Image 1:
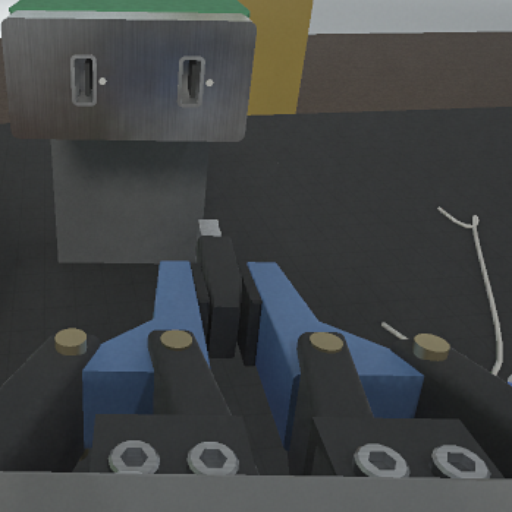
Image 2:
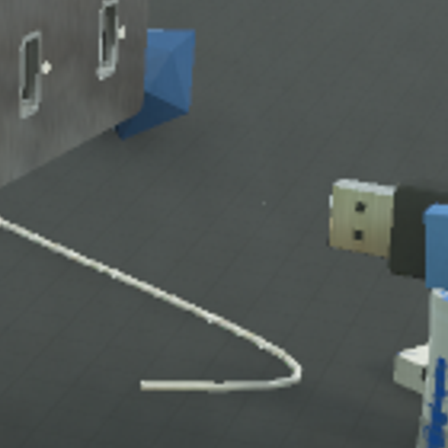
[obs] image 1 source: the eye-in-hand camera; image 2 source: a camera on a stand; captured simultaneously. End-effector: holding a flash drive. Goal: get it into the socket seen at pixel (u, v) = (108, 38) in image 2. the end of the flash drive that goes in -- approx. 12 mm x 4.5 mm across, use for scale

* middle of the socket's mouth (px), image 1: [190, 82]
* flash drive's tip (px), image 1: [205, 241]
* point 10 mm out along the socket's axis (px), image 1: [193, 92]
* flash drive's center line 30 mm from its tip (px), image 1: [221, 320]
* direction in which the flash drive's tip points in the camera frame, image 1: [0.02, -0.46, 0.89]
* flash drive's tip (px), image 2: [334, 212]
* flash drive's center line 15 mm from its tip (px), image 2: [413, 226]
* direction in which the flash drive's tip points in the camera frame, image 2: [-0.88, -0.18, 0.43]
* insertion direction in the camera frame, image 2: [-0.89, -0.20, 0.42]
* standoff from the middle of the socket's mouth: 47 mm
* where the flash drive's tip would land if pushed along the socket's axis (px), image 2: [104, 167]
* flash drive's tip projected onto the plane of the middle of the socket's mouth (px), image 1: [189, 163]
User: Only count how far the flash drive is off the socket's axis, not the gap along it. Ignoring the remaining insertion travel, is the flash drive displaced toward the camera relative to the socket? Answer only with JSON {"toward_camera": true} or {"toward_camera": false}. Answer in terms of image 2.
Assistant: {"toward_camera": false}
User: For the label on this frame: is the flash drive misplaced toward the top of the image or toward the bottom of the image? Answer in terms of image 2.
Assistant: Bottom
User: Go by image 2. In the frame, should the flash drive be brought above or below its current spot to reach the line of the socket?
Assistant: Above
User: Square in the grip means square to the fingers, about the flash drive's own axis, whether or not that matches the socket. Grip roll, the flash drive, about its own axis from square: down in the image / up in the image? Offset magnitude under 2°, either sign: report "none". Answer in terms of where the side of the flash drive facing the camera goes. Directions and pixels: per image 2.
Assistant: none
